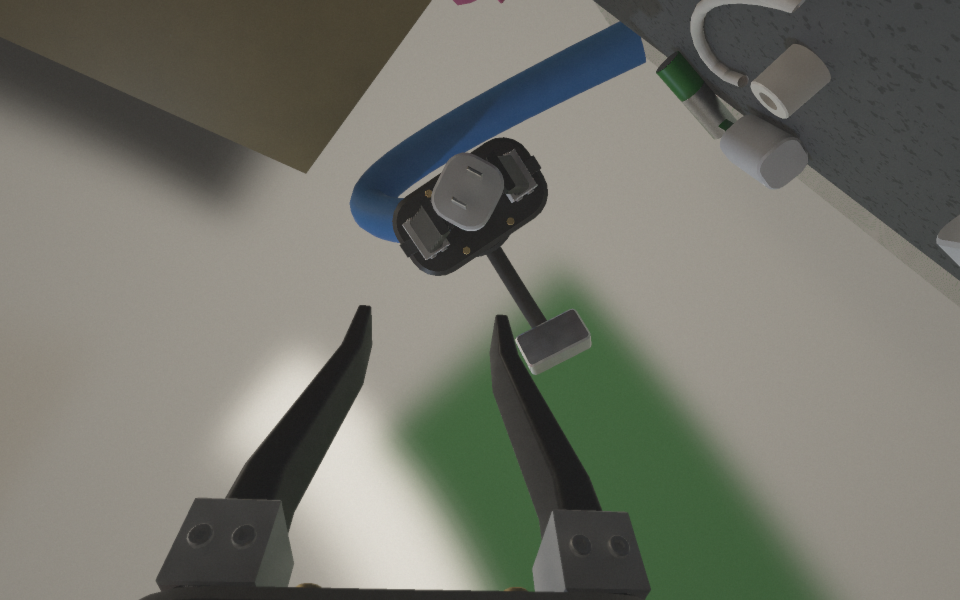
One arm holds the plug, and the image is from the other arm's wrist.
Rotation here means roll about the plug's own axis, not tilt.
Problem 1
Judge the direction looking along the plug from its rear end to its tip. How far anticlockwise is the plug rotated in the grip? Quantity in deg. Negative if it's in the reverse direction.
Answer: -29
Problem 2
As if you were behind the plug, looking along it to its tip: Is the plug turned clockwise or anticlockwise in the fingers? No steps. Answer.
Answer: Clockwise
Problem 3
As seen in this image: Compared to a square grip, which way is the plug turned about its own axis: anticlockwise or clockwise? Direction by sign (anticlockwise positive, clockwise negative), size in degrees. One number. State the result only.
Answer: 29
